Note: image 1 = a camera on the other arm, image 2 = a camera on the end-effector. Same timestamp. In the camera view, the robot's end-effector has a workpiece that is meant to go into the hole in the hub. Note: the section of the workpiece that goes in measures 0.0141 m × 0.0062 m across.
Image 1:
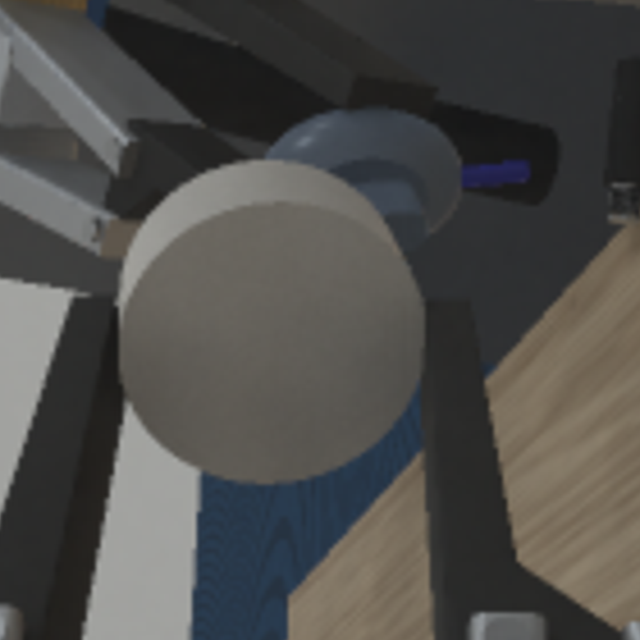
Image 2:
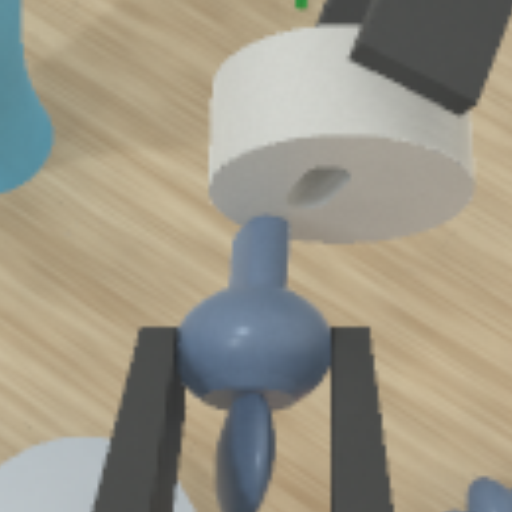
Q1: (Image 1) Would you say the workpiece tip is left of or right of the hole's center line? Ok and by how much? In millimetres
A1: right, 16.8 mm
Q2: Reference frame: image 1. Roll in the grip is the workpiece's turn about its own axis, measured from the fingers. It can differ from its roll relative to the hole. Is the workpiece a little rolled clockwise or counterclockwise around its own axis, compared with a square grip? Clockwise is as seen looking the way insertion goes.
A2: clockwise
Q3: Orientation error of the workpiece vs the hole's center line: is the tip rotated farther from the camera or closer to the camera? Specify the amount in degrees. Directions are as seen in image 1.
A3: farther, 2 degrees
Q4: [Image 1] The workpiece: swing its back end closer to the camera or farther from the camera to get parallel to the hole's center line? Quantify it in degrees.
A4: farther, 2 degrees
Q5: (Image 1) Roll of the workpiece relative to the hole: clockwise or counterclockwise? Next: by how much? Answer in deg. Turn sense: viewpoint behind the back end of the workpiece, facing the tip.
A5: clockwise, 1 degree
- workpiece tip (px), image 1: (377, 235)
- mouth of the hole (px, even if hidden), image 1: (253, 267)
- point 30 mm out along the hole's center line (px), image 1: (237, 191)
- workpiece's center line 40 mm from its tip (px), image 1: (343, 134)
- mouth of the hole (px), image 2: (317, 188)
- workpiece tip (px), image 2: (261, 230)
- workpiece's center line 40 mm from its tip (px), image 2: (240, 500)
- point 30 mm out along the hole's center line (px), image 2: (316, 400)
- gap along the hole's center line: 0.4 mm
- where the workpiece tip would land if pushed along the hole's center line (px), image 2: (261, 228)
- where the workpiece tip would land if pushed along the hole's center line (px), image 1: (378, 236)
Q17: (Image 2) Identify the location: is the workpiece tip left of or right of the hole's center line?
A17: left
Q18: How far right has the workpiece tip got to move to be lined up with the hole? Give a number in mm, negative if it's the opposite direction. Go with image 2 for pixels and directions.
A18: +8.0
